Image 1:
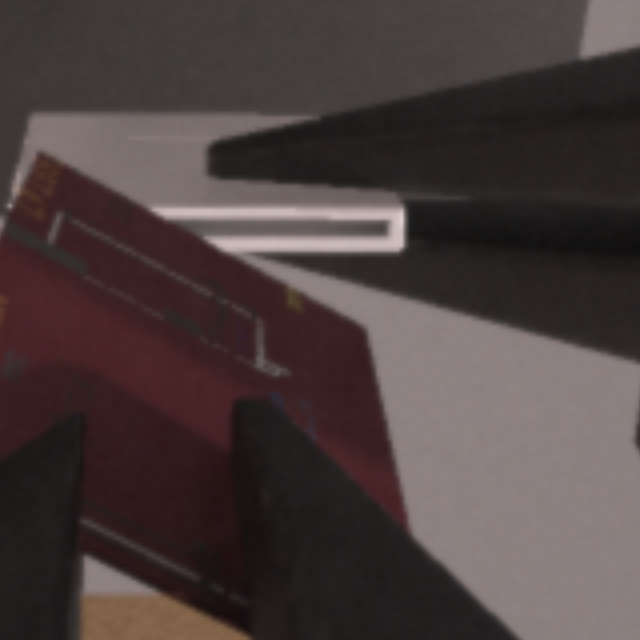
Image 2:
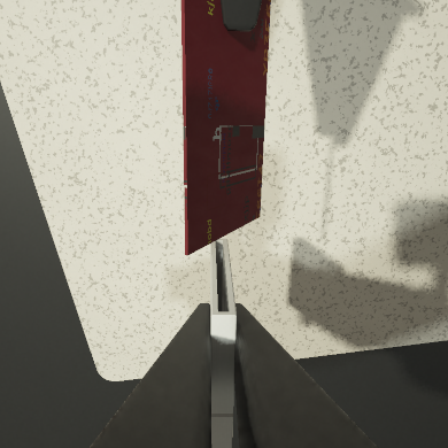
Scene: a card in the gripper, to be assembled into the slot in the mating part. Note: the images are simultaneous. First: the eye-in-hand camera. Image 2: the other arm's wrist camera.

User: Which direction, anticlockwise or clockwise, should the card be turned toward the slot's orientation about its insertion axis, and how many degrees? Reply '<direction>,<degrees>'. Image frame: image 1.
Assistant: anticlockwise,28

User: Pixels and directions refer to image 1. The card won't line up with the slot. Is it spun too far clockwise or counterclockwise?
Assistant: It's spun 28° too far clockwise.

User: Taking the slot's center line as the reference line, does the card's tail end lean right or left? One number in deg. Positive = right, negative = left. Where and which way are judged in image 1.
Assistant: -4

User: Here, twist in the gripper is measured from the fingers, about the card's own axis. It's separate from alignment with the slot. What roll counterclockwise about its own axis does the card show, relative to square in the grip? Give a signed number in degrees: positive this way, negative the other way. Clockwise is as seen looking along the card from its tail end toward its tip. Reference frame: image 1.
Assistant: -28

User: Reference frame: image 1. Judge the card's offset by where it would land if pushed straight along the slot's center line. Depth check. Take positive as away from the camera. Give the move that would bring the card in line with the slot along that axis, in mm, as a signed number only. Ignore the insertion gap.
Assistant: +2.7
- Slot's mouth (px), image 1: [207, 228]
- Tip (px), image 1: [204, 241]
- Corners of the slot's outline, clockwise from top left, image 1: [22, 217], [391, 219], [389, 238], [22, 236]
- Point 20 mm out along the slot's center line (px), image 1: [215, 277]
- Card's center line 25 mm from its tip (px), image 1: [199, 311]
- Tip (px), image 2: [229, 233]
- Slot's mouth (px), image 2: [221, 268]
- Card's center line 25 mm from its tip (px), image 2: [230, 155]
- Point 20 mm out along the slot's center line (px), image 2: [222, 212]
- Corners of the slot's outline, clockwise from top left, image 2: [215, 239], [223, 239], [229, 311], [218, 311]
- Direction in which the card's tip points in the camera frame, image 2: [-0.01, 0.94, 0.34]
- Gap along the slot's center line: 12.5 mm
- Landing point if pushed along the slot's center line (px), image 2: [228, 267]
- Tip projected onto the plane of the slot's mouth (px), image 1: [199, 212]

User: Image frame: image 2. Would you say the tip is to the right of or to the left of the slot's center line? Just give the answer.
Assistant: Right
